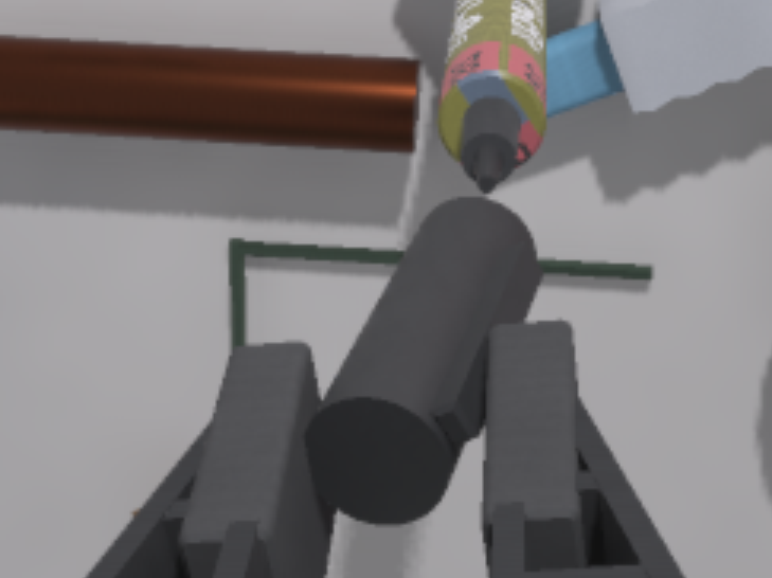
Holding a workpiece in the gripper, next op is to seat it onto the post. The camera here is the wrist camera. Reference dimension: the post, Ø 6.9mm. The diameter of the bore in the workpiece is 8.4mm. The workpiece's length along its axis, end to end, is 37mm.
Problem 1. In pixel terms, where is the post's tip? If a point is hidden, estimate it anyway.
[486, 184]
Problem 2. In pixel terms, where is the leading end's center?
[476, 252]
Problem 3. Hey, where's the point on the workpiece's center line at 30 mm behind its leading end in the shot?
[398, 414]
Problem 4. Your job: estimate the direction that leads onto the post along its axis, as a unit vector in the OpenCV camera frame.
[0.06, -0.50, 0.86]
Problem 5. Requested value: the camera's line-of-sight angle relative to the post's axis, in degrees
22 degrees
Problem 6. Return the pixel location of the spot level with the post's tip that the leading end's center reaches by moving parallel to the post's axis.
[483, 166]
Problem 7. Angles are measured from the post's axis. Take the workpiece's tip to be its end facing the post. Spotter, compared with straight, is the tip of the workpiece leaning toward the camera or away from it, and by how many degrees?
Toward the camera, 3°
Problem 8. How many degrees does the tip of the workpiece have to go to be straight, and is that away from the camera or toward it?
3°, away from the camera
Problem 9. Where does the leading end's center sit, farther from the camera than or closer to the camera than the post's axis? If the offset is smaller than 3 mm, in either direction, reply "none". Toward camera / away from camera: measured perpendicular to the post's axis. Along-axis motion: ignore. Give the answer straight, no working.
none
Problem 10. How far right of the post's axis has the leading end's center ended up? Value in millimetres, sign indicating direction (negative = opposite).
-0.5
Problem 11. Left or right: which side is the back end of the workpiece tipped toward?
Left
